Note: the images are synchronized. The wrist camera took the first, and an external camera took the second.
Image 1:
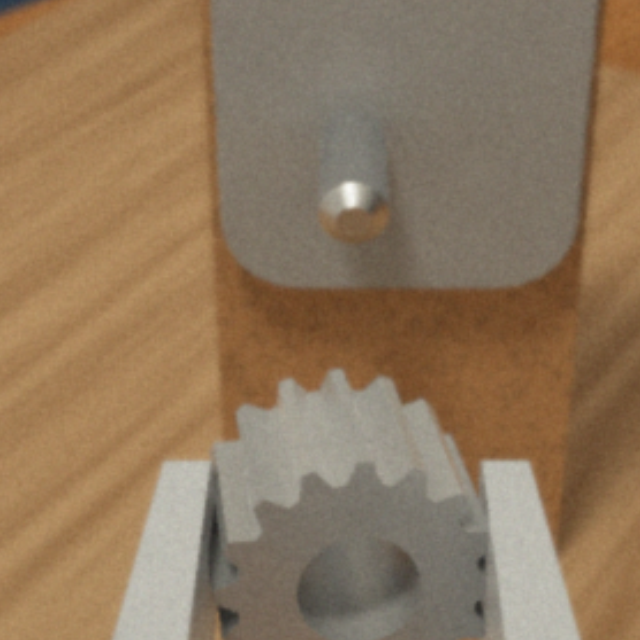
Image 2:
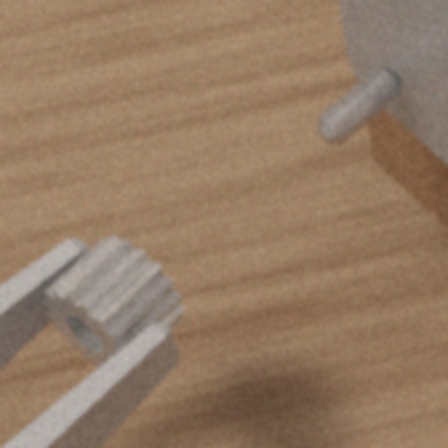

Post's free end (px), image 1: [353, 222]
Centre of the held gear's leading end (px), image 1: [331, 488]
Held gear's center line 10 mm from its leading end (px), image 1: [348, 550]
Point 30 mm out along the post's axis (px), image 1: [354, 393]
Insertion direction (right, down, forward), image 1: [0.00, -0.55, 0.84]
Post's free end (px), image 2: [323, 137]
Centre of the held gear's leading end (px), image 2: [142, 278]
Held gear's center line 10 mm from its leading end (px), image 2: [106, 312]
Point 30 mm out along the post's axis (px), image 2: [211, 235]
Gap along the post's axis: 45.5 mm
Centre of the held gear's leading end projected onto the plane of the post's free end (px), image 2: [315, 127]
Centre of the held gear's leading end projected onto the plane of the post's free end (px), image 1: [334, 207]

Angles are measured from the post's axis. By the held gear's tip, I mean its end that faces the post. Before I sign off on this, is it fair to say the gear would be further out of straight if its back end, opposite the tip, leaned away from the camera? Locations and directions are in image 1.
No

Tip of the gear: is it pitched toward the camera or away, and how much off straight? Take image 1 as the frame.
Away, 12°

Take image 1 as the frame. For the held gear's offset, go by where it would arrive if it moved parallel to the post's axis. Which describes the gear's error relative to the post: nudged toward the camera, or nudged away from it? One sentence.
It's nudged toward the camera.

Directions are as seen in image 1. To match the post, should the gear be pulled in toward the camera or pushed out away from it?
Pushed out

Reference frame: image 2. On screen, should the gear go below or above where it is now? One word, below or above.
below

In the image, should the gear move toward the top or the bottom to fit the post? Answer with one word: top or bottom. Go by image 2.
bottom

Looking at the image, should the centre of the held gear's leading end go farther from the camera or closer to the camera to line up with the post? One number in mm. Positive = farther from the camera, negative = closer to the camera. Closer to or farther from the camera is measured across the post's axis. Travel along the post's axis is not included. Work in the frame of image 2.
0.9

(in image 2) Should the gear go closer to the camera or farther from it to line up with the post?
Farther

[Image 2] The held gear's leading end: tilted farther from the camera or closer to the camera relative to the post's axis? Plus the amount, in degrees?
14° farther

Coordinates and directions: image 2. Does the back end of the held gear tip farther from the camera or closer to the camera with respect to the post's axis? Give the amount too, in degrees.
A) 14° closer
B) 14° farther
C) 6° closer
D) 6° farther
A
